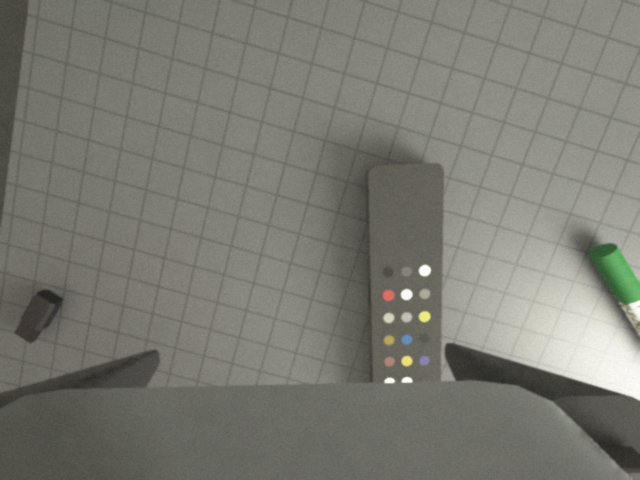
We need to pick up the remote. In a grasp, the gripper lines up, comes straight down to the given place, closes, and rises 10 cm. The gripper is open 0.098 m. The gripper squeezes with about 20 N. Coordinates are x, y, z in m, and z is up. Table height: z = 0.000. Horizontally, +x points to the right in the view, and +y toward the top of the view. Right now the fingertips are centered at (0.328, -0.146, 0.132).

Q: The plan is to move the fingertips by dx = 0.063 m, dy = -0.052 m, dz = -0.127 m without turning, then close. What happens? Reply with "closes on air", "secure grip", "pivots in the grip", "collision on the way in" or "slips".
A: secure grip

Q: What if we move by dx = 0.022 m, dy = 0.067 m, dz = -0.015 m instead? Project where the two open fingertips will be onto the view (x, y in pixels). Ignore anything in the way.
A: (226, 160) and (506, 151)

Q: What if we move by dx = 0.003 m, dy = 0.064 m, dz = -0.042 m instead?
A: (199, 169) and (428, 162)

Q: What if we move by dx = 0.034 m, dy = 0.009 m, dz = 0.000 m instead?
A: (256, 333) and (547, 326)

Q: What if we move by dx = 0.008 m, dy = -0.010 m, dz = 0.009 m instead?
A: (172, 399) and (475, 393)

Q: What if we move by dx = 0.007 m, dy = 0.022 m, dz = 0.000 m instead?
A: (173, 296) and (468, 288)

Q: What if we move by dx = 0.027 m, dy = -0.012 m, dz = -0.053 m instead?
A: (264, 324) and (461, 319)

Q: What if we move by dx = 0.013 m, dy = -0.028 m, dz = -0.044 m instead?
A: (232, 364) and (437, 360)

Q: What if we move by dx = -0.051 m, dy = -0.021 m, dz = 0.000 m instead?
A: (22, 410) and (294, 405)
